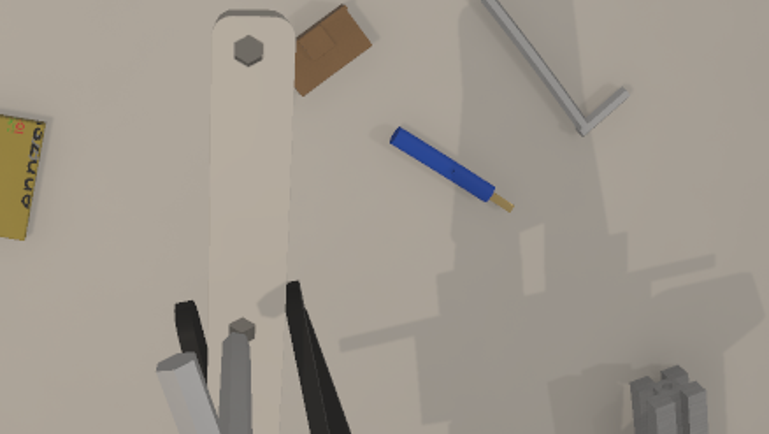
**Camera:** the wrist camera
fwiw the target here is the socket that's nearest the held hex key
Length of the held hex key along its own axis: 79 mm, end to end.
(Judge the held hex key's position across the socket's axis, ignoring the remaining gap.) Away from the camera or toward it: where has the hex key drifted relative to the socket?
Toward it
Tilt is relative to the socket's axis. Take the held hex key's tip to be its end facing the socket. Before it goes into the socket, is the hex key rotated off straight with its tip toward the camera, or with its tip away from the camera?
It's rotated with its tip away from the camera.
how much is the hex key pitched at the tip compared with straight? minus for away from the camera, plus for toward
-3°
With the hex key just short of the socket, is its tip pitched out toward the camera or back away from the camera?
Back away from the camera
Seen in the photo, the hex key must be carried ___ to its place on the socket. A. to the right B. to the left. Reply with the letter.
A
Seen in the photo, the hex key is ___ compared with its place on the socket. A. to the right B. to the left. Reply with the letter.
B
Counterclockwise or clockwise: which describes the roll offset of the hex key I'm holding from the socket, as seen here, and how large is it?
Counterclockwise, 19°.
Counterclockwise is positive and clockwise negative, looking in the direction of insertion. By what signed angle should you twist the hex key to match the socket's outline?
-19°
